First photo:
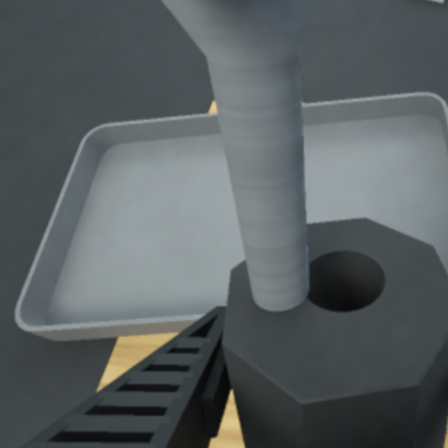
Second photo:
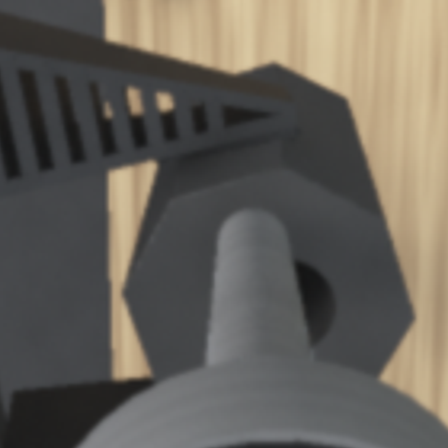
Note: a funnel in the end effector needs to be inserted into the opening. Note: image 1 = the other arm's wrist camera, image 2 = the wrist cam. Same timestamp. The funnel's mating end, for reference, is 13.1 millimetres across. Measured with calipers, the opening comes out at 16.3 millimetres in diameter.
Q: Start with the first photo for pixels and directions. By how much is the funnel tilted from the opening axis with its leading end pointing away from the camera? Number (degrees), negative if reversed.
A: -2
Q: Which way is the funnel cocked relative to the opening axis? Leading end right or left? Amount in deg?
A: 0°
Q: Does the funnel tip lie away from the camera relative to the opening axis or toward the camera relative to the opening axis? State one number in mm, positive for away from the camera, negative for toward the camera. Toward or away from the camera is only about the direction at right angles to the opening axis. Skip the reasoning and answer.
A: -1
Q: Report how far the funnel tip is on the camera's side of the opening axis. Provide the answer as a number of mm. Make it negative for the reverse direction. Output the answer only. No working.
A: 1
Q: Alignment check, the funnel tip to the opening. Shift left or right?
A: Right
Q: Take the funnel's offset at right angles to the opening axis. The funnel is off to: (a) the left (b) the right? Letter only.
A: a
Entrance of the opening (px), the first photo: x=343, y=278
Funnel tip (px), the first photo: x=281, y=289
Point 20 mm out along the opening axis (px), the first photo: x=341, y=191
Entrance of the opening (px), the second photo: x=282, y=307
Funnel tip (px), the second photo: x=252, y=241
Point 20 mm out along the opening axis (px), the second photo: x=286, y=378
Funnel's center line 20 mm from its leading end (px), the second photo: x=256, y=303
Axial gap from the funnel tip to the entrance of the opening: 0 mm
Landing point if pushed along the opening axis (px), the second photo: x=252, y=240
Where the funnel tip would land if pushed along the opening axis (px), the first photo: x=281, y=290
